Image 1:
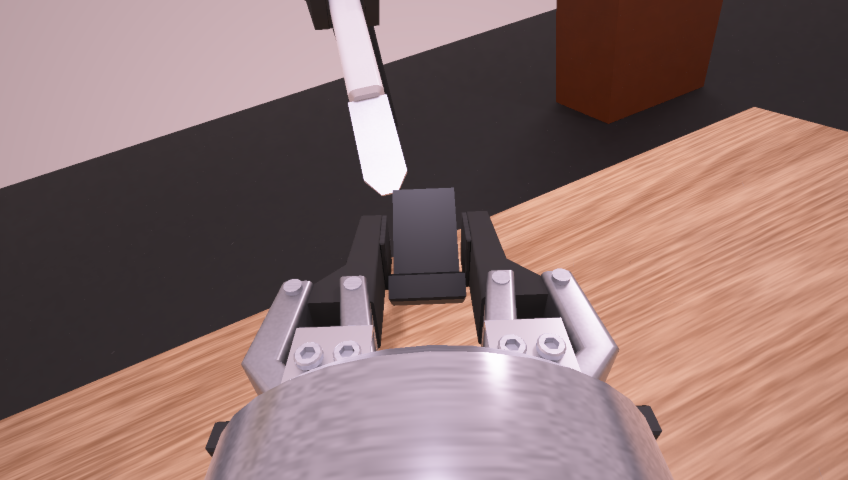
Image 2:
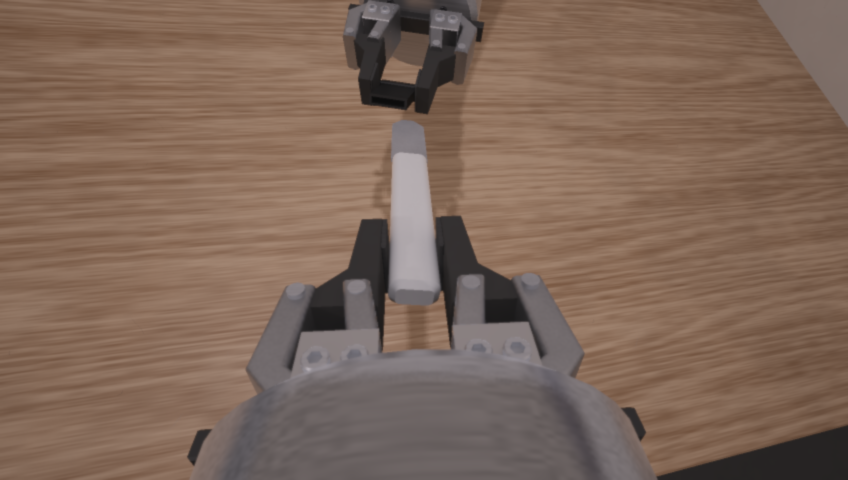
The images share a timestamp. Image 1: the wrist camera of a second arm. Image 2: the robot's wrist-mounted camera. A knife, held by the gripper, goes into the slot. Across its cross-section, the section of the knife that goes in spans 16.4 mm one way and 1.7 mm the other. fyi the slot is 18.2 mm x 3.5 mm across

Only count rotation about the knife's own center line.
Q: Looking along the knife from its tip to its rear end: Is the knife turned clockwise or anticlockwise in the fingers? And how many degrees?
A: 8° anticlockwise
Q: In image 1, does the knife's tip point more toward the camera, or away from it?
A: Toward
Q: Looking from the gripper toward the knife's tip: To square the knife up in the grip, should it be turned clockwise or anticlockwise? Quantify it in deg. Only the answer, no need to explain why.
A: 8° anticlockwise
